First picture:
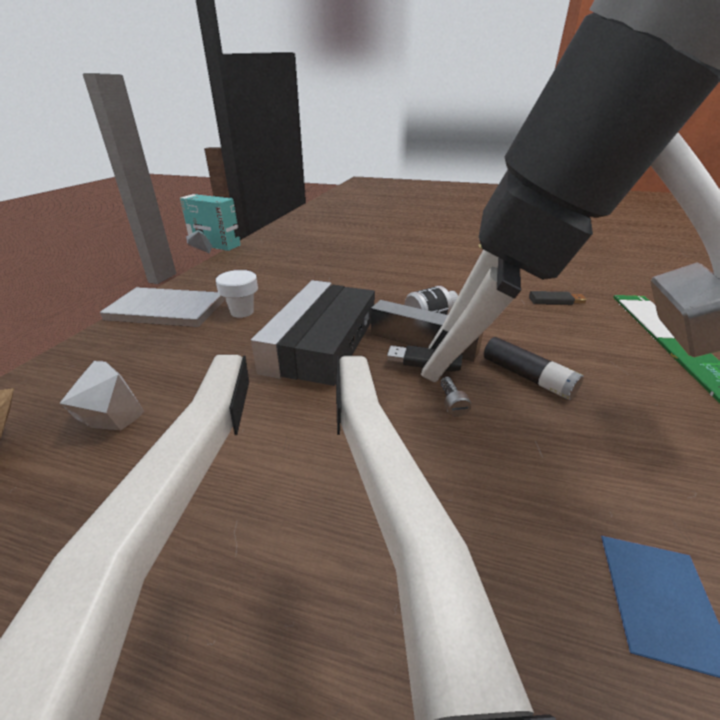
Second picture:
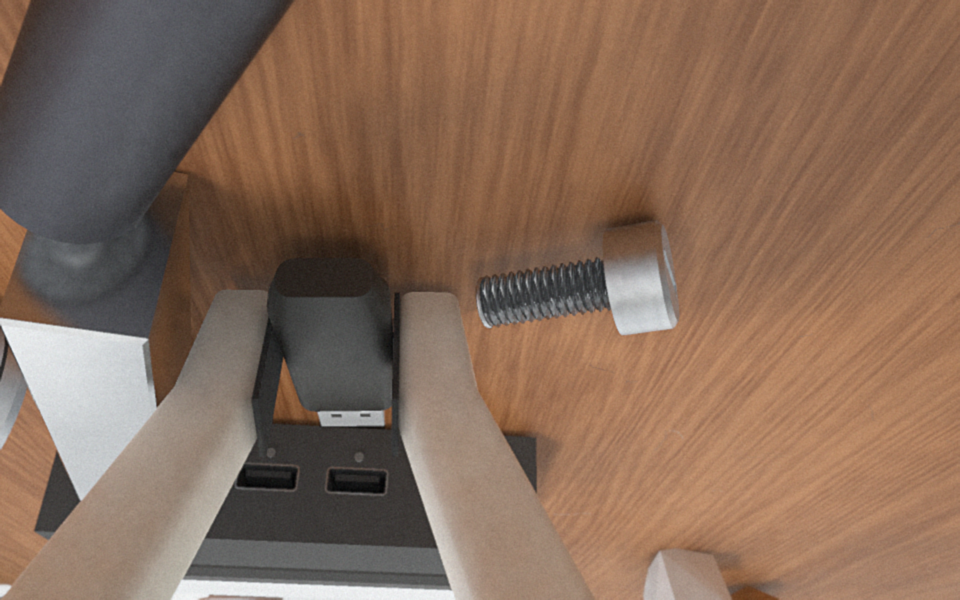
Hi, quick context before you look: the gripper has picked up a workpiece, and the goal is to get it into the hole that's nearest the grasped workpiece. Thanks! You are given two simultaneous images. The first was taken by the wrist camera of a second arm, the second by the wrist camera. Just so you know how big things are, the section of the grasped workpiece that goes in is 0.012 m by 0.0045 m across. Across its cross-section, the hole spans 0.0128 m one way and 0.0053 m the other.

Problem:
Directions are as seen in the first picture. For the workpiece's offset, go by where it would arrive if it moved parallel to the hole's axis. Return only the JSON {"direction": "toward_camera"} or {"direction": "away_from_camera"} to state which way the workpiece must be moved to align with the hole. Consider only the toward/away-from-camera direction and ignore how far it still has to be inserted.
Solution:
{"direction": "toward_camera"}
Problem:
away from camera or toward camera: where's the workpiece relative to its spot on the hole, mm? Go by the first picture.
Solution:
away from camera, 2 mm
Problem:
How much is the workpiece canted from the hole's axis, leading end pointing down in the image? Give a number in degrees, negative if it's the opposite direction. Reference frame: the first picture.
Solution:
1
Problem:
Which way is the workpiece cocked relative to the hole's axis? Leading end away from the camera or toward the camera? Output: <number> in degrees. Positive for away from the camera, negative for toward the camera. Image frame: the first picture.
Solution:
-1
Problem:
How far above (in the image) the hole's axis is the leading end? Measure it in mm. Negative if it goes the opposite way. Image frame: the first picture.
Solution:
-4
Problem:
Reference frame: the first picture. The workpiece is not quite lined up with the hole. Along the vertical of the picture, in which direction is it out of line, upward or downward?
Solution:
Downward
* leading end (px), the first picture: [388, 352]
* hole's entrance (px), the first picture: [352, 341]
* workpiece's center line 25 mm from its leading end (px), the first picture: [422, 357]
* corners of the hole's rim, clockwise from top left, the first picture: [354, 334], [354, 340], [349, 349], [349, 343]
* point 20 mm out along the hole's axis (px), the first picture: [377, 345]
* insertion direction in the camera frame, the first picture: [-0.96, -0.16, 0.24]
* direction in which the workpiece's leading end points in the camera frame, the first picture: [-0.97, -0.14, 0.22]
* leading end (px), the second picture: [353, 415]
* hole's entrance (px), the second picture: [356, 481]
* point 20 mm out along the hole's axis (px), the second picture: [352, 451]
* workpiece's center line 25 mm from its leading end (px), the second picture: [342, 360]
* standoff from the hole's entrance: 29 mm
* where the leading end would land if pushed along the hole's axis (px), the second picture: [359, 462]
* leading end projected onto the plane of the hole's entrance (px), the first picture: [352, 346]
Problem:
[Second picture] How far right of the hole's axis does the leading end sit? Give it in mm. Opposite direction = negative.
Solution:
1
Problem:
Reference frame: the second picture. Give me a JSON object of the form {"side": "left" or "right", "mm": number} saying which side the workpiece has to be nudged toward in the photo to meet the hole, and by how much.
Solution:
{"side": "left", "mm": 1}
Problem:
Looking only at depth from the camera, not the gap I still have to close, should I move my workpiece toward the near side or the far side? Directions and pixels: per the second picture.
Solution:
Toward the near side.
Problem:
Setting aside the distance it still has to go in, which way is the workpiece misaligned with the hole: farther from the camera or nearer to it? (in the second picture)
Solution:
Farther
